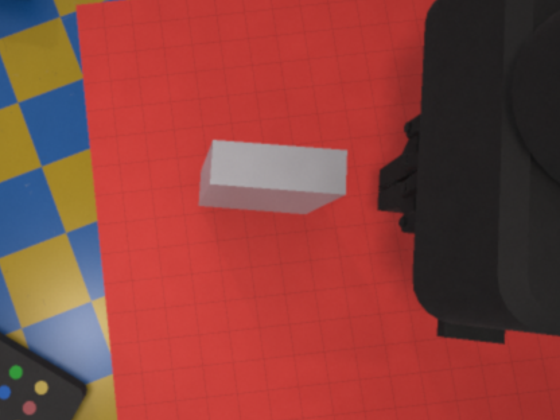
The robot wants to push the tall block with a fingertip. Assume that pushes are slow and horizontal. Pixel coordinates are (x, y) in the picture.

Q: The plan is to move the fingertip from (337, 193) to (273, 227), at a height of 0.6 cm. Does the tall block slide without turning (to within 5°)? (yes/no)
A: no
